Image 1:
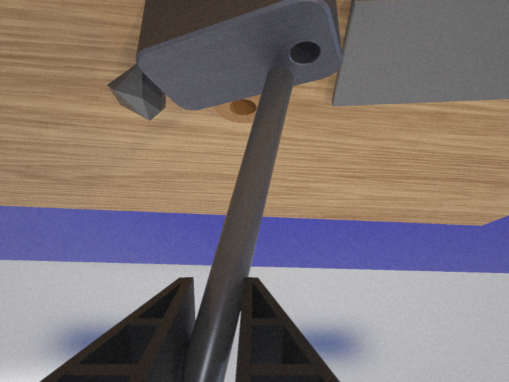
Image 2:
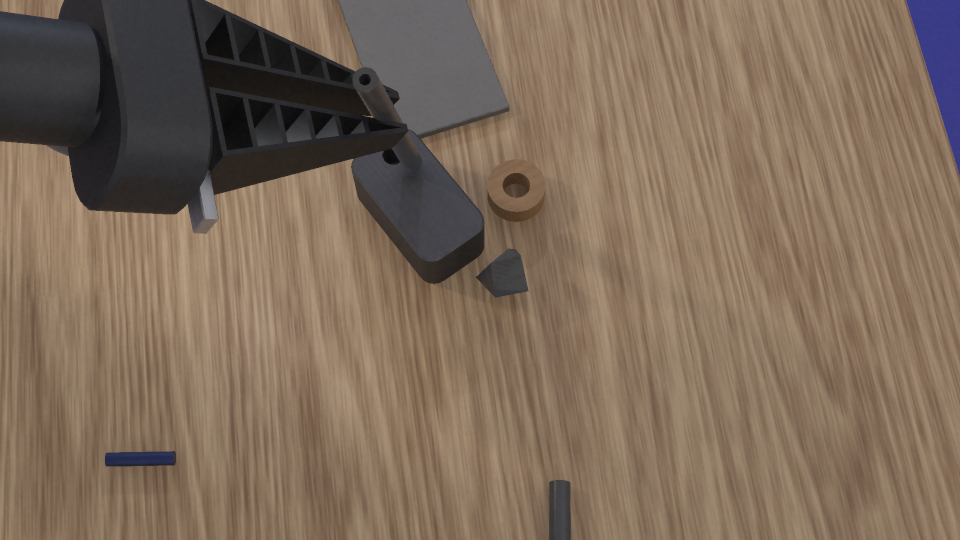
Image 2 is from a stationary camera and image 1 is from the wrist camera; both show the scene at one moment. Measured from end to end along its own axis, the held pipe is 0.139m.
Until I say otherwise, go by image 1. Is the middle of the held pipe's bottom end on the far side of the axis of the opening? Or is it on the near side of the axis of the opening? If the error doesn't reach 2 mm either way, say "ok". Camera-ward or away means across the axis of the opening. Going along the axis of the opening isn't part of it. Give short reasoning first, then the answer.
Image 1: leading end at (280, 77), opening at (304, 53)
Image 2: leading end at (412, 161), opening at (393, 154)
Let g be the gap along the axis, d the offset away from image 1's camera, and s the offset to the right in image 1
s ≈ -8.8 mm
In image 1 it looks 7.0 mm out along the axis: 0.74 g + 0.67 d + 0.03 s = 7.0
In image 2 it looks 8.5 mm across the axis (right is positive): 0.98 d - 0.22 s = 8.5
Solving: g = 3.8 mm, d = 6.7 mm
Answer: far side

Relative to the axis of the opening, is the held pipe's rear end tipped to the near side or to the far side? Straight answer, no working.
near side

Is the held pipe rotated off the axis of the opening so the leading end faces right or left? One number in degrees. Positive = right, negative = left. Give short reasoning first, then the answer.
Leading end at (280, 77)
50 mm back along its center line: (248, 199)
If it were straight, that would be at (283, 211)
The difference has a component of 32.3 px left
At about 3.36 px/mm, that's 32.3 / 3.36 = 9.6 mm
Its rear end leans asin(9.6 / 50) = 11° that way, so its leading end points right
Answer: 11
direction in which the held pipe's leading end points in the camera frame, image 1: [0.22, -0.86, 0.47]
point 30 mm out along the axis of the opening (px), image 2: (388, 125)
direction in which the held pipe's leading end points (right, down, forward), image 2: [0.08, 0.14, 0.99]
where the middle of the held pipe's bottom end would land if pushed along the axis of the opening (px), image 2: (412, 165)
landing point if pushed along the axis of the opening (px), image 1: (280, 69)
